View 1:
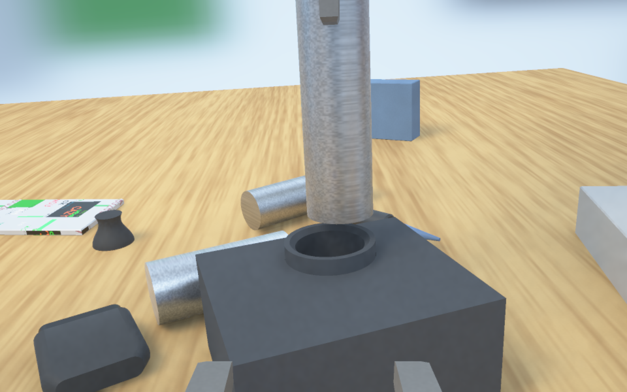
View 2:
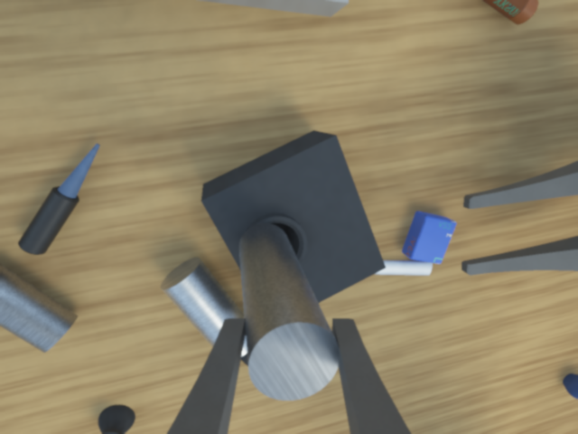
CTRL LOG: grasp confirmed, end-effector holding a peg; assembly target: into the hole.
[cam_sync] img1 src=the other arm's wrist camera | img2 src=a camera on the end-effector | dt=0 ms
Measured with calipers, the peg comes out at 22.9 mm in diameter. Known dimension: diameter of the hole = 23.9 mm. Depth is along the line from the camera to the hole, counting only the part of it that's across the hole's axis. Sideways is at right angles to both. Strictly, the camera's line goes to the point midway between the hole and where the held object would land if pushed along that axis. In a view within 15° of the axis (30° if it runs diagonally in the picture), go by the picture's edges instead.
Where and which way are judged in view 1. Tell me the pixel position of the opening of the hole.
(329, 239)
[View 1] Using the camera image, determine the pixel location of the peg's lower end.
(340, 212)
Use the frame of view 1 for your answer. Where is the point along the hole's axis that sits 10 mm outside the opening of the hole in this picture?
(328, 212)
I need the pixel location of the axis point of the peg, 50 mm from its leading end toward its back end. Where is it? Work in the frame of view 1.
(334, 65)
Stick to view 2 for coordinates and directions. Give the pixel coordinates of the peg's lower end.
(264, 247)
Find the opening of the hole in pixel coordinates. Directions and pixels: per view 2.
(276, 247)
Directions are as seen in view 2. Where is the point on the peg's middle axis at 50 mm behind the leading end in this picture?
(279, 305)
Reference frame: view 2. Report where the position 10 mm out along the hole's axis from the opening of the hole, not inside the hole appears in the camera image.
(280, 255)
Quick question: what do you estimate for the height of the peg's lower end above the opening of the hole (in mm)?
7.0 mm
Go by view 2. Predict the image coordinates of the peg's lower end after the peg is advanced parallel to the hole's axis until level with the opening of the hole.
(262, 241)
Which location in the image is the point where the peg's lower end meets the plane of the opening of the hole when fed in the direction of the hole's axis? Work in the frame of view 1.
(341, 231)
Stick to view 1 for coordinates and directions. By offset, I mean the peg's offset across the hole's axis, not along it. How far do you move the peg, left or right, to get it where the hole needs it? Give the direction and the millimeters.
4.1 mm left
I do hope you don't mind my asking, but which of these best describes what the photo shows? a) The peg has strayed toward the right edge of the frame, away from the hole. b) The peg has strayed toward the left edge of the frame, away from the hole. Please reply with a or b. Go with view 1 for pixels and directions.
a
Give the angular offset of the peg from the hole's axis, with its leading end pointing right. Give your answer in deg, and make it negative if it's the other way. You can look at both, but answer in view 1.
-0.6
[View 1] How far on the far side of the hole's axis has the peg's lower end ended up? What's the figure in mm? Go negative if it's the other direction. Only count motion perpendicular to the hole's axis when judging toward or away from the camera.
6.5
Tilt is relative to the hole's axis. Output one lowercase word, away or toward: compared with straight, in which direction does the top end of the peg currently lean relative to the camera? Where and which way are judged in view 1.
away
